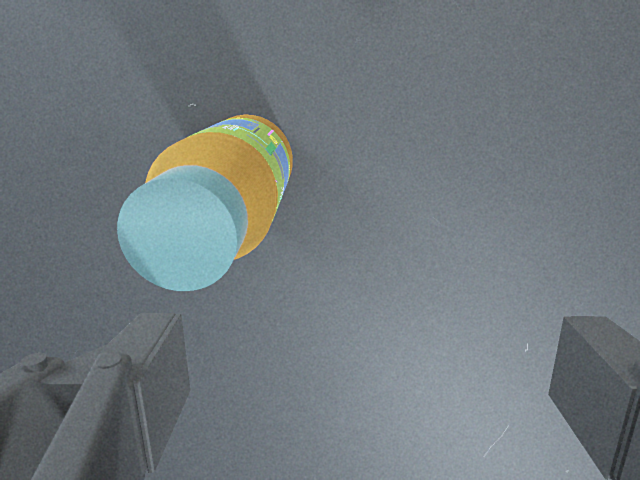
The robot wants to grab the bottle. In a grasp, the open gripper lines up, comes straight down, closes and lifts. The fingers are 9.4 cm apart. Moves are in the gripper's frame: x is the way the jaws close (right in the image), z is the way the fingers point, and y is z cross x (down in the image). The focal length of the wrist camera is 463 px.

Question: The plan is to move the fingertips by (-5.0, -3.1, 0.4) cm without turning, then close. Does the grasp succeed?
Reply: Yes

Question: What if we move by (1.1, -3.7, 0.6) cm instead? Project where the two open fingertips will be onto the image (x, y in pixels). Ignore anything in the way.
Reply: (224, 208) and (616, 209)

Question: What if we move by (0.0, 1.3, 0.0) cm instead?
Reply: (191, 396) and (546, 400)

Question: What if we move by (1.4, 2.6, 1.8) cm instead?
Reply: (256, 391) and (560, 394)
